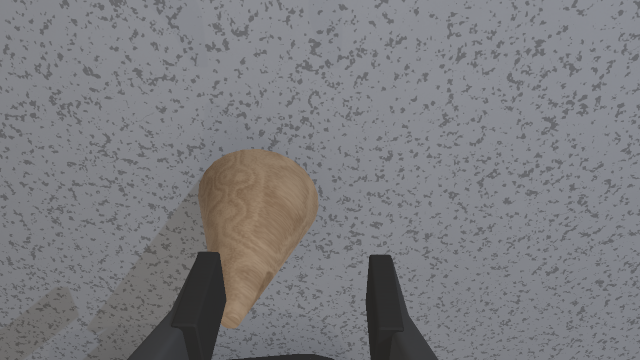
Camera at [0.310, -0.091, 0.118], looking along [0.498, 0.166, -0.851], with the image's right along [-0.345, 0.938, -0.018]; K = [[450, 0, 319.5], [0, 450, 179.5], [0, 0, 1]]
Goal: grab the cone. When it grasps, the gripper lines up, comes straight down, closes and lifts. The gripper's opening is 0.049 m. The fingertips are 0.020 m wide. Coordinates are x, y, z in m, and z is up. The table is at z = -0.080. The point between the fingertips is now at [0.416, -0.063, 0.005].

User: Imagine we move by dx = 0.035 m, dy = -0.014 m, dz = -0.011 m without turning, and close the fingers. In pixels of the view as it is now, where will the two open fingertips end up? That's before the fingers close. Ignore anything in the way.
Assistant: [173, 309] and [297, 312]

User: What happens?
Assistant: It's held firmly, and lifts cleanly.
